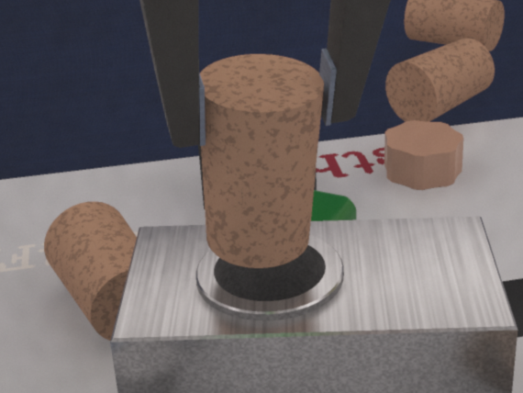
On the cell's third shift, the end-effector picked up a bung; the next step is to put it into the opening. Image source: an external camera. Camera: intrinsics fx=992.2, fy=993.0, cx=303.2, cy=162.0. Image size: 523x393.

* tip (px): (257, 236)
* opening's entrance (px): (269, 267)
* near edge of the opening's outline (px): (271, 301)
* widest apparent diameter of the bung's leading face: 102 px
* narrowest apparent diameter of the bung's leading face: 60 px
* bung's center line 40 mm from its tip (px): (260, 84)
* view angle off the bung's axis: 54°
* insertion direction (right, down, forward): [0.03, 0.88, 0.47]
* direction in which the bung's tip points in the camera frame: [-0.04, 0.85, 0.53]
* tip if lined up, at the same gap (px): (268, 241)
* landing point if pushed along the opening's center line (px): (259, 262)
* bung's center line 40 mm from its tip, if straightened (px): (248, 79)
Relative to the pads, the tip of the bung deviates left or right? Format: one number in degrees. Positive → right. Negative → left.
-3
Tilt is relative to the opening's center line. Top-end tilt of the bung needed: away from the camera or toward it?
The top end needs tilting 4° away from the camera.
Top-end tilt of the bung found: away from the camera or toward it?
The top end is tilted 4° toward the camera.
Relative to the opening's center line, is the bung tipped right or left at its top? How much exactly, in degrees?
right, 4°
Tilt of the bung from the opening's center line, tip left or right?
left
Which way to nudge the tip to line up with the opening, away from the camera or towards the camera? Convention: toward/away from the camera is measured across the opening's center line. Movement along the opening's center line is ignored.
towards
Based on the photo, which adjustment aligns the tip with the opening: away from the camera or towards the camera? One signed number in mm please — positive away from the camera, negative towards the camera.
-2.4
